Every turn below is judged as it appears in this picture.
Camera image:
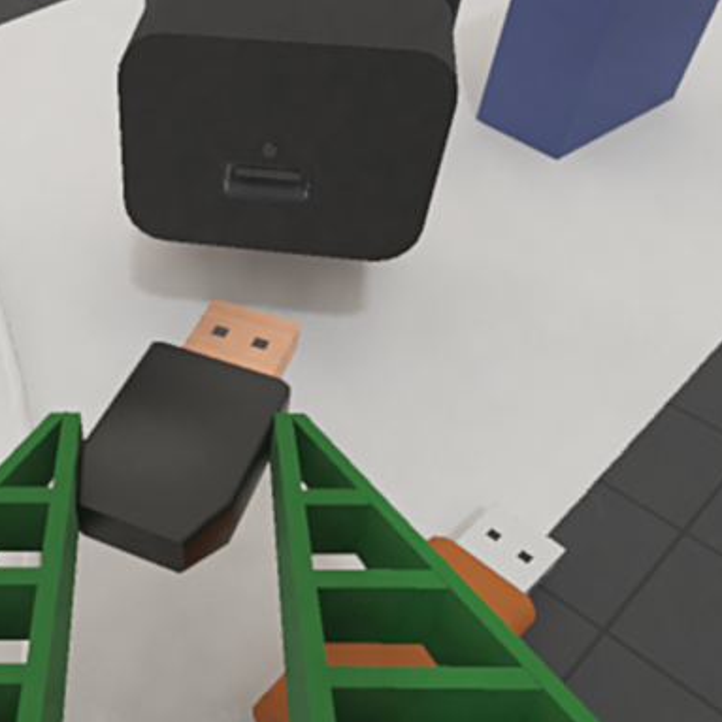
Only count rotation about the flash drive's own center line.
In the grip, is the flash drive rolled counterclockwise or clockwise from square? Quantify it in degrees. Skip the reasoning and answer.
0 degrees
